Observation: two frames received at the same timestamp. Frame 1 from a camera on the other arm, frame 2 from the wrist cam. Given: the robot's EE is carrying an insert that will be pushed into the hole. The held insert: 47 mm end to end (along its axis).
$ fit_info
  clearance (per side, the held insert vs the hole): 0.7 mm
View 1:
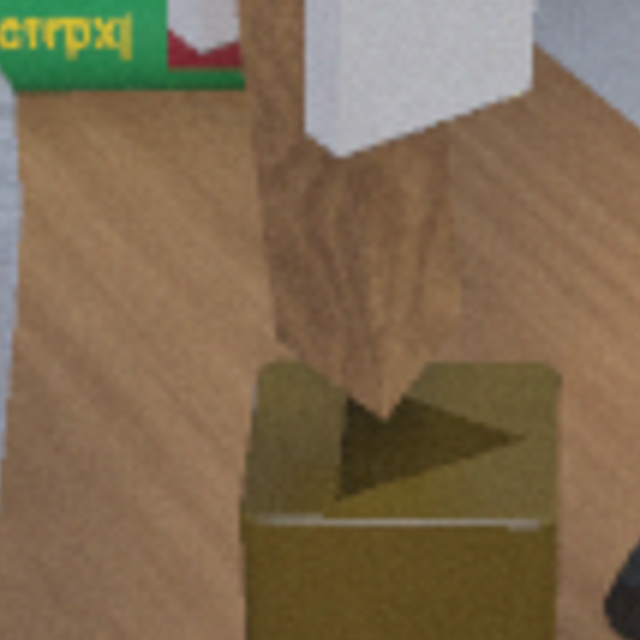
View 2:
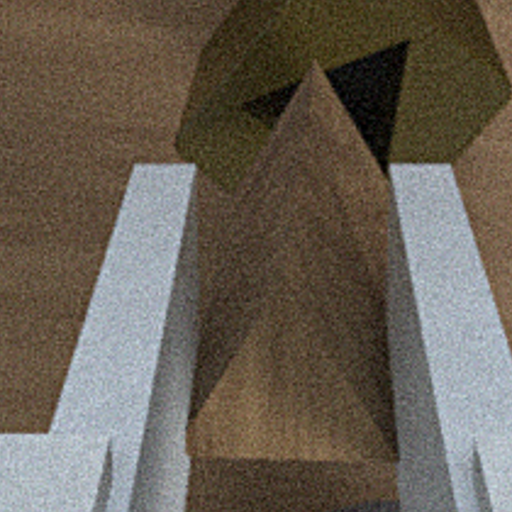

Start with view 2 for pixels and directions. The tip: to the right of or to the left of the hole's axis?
Left

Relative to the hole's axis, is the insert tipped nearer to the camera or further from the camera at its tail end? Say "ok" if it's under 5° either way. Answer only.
ok

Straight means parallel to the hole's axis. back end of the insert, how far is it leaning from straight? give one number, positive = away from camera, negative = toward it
+3°

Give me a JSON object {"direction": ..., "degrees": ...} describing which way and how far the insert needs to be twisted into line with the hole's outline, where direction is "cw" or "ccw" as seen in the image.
{"direction": "cw", "degrees": 38}

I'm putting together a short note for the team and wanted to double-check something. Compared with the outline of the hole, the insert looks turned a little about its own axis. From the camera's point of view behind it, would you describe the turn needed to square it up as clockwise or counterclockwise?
Clockwise

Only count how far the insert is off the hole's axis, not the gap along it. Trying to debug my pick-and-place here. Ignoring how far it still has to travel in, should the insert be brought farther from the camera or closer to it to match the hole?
Closer

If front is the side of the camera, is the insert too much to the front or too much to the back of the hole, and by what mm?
Too much to the back, 1.0 mm.

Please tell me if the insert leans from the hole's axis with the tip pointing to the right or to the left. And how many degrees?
2° right
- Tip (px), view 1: (374, 358)
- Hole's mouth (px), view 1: (403, 437)
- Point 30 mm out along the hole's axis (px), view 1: (397, 134)
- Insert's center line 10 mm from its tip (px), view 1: (363, 259)
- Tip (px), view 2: (315, 152)
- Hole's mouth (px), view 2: (342, 119)
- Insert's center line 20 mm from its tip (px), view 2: (304, 239)
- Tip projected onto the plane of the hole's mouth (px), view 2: (315, 129)
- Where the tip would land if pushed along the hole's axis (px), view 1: (375, 427)
